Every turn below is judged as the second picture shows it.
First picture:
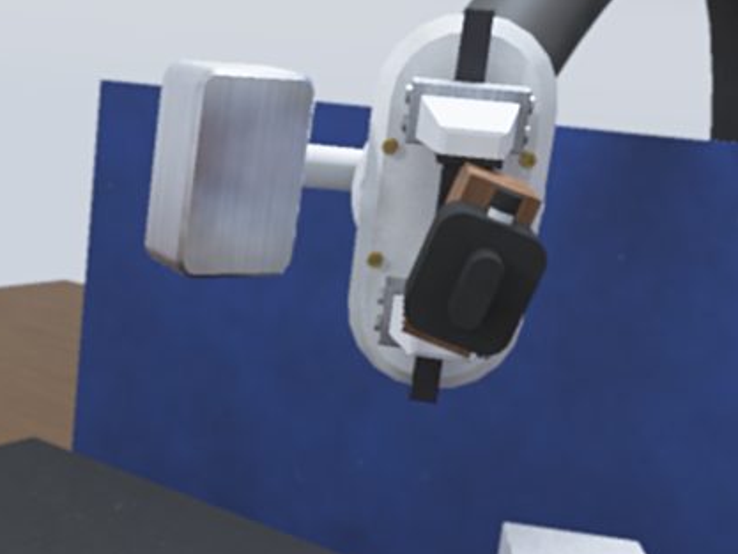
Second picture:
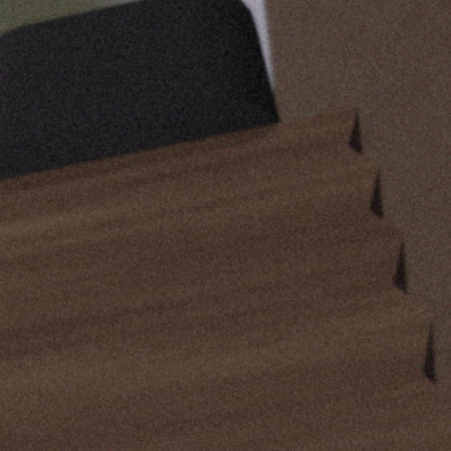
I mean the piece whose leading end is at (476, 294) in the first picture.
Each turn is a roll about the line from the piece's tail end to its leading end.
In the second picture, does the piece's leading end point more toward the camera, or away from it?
Away

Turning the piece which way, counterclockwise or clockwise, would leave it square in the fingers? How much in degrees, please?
Clockwise, 15°
